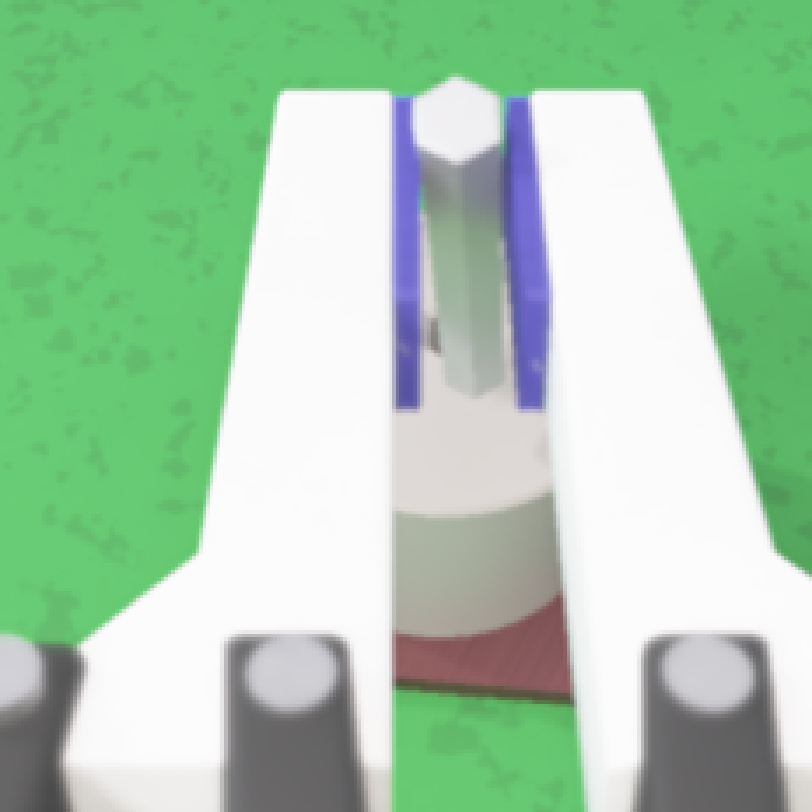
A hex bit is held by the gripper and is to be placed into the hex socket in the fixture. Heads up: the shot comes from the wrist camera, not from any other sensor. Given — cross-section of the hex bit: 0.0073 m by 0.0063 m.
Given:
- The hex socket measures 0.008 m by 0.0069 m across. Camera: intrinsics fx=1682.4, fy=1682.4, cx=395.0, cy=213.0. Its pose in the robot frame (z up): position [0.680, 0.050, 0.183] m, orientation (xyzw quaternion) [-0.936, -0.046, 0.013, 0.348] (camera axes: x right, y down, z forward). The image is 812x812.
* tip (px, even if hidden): (474, 368)
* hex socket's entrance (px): (460, 331)
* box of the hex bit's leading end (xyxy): [448, 342, 500, 395]
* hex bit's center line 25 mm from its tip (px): (468, 278)
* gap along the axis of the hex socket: 7.2 mm
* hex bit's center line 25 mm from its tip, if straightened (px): (485, 213)
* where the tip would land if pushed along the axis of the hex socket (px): (471, 407)
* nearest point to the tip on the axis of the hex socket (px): (462, 292)
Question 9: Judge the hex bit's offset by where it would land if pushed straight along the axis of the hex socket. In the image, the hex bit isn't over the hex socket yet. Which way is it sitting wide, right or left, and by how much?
Right, 1.8 mm
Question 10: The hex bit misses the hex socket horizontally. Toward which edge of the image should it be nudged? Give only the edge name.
left
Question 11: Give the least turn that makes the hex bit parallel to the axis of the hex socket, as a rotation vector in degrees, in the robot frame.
[-17, 3, 0]
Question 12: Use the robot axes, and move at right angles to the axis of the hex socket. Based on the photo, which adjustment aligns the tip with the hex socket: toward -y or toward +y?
+y
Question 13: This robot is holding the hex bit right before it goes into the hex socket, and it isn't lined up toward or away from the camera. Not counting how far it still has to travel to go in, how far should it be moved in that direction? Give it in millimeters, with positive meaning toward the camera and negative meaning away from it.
-10.1 mm
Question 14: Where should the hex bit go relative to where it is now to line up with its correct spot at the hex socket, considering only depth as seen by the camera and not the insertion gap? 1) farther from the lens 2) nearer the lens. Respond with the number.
1
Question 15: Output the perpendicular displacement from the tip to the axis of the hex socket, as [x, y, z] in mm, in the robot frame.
[-2.0, 10.0, 0.0]
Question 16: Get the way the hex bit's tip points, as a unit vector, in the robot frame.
[0.04, 0.28, -0.96]
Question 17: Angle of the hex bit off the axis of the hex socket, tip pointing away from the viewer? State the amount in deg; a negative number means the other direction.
17
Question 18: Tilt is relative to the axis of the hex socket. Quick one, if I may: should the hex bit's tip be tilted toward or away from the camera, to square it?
Toward
